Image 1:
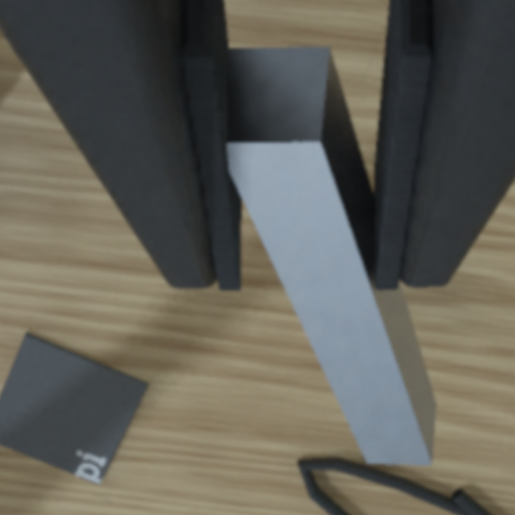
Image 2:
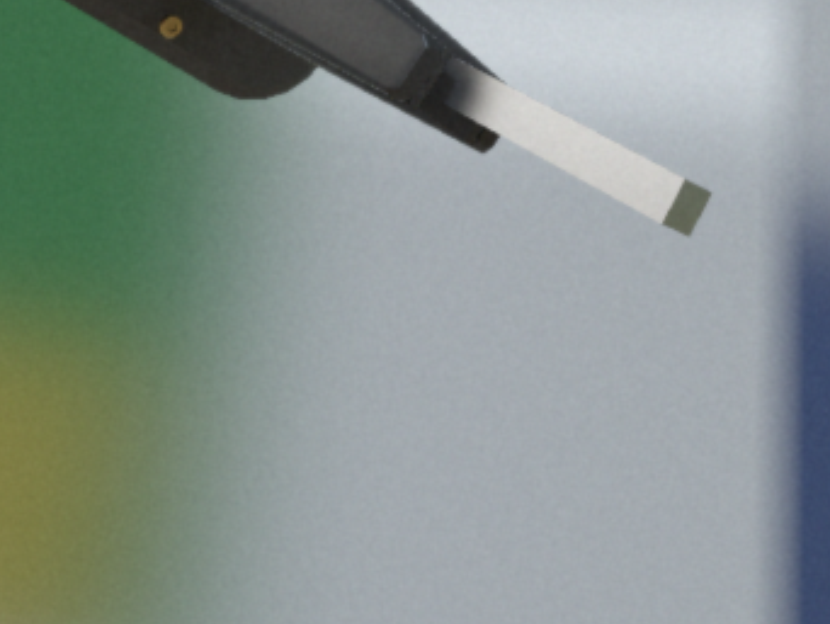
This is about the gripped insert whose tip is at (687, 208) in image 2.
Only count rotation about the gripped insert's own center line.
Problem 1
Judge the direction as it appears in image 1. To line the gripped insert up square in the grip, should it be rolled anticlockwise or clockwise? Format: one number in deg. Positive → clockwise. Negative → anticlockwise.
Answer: -6
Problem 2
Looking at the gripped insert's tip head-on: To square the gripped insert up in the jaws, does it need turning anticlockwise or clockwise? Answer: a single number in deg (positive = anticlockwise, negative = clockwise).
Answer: -6
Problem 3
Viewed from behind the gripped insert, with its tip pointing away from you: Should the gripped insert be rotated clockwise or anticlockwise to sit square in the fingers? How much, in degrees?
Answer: Anticlockwise, 6°
